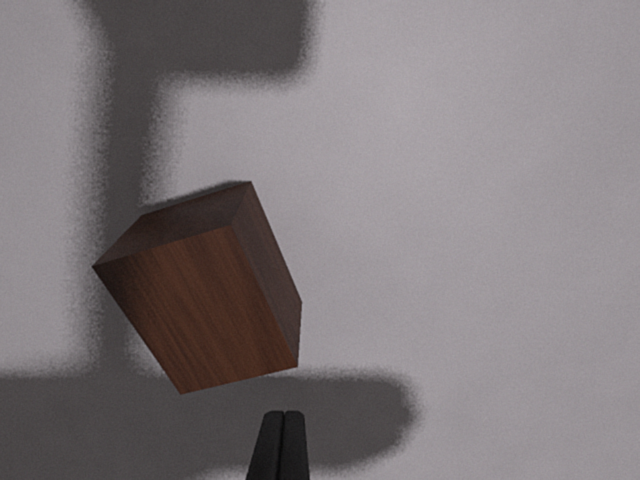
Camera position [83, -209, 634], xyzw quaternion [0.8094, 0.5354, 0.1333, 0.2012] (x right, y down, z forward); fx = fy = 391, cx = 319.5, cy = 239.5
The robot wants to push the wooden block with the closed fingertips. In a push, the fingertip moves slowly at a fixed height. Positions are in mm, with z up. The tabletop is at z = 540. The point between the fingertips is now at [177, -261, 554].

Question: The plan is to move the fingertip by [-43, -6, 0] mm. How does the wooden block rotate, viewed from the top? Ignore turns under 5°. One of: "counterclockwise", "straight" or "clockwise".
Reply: clockwise

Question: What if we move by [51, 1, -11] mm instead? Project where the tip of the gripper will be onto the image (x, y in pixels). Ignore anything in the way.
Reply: [346, 474]
